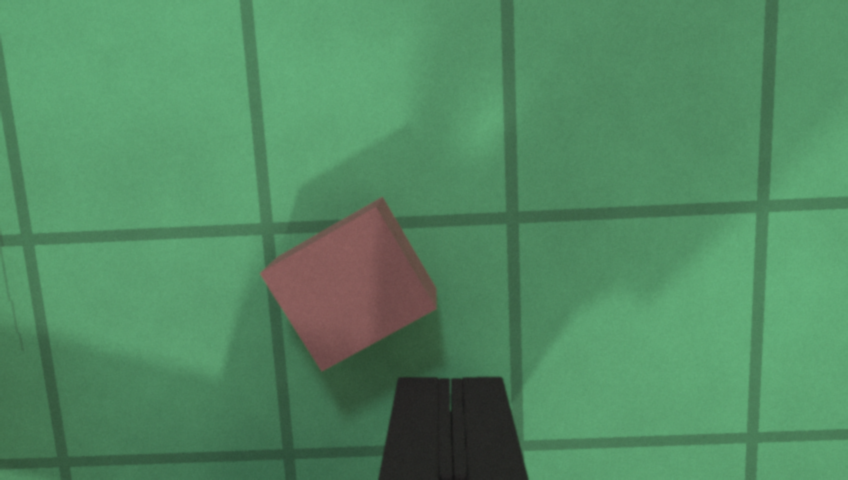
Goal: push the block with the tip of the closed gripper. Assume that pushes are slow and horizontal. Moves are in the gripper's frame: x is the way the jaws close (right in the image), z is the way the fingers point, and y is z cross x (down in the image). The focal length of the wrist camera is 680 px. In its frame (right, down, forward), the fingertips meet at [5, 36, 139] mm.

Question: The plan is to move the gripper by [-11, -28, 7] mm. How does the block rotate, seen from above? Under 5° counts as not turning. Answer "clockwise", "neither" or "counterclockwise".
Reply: counterclockwise

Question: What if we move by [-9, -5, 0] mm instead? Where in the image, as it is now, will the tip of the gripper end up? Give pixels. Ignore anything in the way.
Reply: [404, 393]

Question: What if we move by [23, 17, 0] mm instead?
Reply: [557, 477]
